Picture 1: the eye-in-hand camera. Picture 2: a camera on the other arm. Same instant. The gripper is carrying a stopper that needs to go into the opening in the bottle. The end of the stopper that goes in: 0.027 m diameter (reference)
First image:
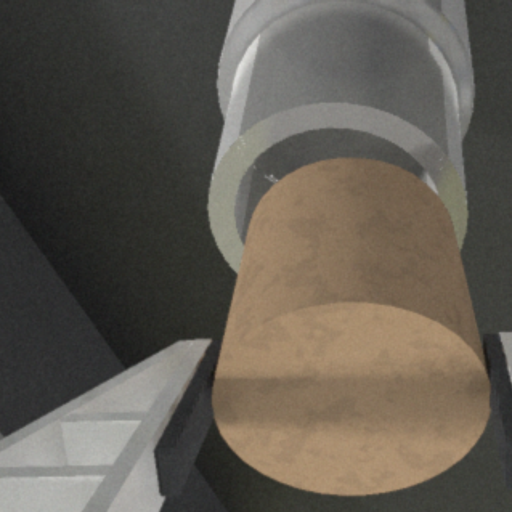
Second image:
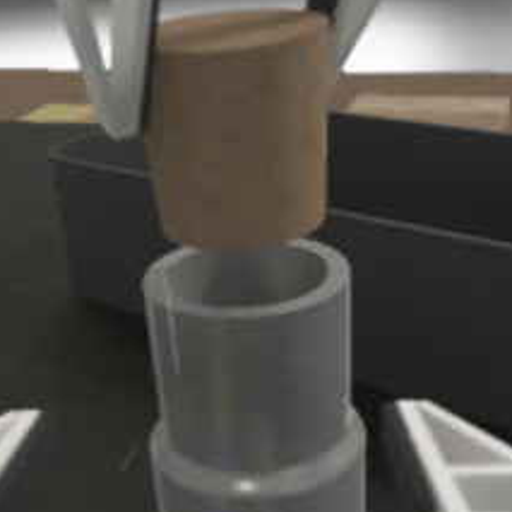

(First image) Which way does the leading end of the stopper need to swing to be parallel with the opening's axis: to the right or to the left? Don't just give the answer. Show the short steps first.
Leading end at (352, 247)
20 mm back along its center line: (352, 360)
If it were straight, that would be at (346, 360)
The difference has a component of 5.9 px to the right
At about 9.27 px/mm, that's 5.9 / 9.27 = 0.6 mm
Its rear end leans asin(0.6 / 20) = 2° that way, so its leading end points to the left
=> right
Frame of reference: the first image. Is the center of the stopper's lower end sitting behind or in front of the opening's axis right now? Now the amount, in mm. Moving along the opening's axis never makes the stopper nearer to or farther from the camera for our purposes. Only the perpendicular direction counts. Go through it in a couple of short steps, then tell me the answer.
The first image: leading end at (352, 247), opening at (338, 219)
The second image: leading end at (243, 218), opening at (246, 272)
Let g be the gap along the axis, d the offset away from the first image's camera, and s the offset to the right in the first image
s ≈ 1.9 mm
In the first image it looks 3.2 mm out along the axis: 0.59 g + 0.81 d - 0.01 s = 3.2
In the second image it looks 8.2 mm out along the axis: 0.92 g + 0.34 d - 0.18 s = 8.2
Solving: g = 10.7 mm, d = -3.8 mm
=> 3.8 mm in front
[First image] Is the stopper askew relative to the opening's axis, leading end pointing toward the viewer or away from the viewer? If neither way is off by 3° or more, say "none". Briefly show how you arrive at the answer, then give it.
If it were straight, the stopper would be seen about 37° from end-on
It's seen about 37° from end-on
Its rear end leans 37 - 37 = 0°
=> none
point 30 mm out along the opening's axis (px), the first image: (328, 379)
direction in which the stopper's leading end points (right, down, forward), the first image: [-0.04, -0.71, 0.70]
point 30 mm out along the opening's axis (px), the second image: (233, 80)
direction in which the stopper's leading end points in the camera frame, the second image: [0.08, 0.82, 0.57]
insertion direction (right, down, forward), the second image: [0.05, 0.83, 0.56]
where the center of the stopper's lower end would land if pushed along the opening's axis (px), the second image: (247, 282)
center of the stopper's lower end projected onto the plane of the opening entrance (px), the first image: (354, 197)
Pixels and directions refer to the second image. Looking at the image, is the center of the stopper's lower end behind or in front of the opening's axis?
in front
